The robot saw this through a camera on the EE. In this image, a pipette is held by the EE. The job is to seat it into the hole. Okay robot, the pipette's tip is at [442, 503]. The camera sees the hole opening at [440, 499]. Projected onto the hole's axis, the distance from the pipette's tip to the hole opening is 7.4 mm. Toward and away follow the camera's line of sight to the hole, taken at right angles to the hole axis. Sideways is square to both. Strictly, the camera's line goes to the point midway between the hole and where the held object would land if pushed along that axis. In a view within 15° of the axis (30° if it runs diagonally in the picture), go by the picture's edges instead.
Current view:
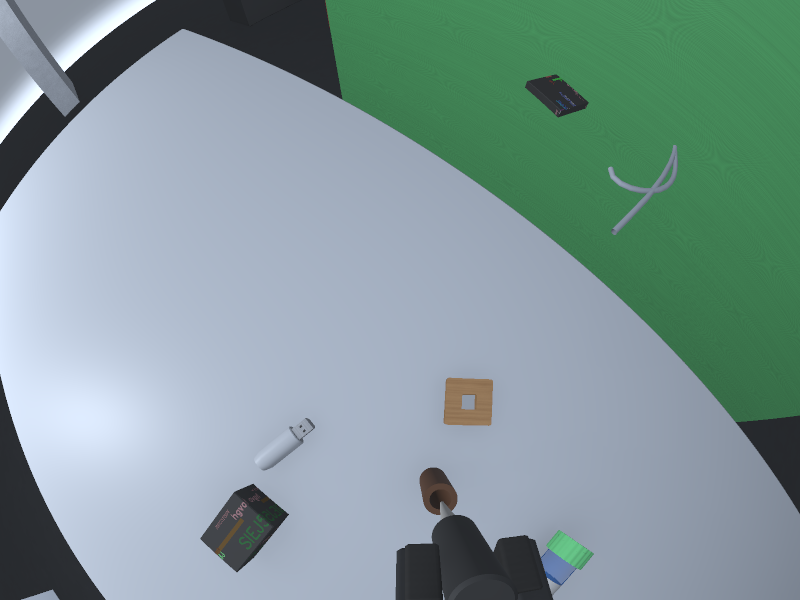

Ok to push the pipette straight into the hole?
Yes. It's lined up and straight, so push it straight in.
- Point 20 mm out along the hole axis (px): [445, 510]
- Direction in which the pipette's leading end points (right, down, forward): [0.00, 0.31, 0.95]
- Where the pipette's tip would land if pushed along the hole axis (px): [440, 499]
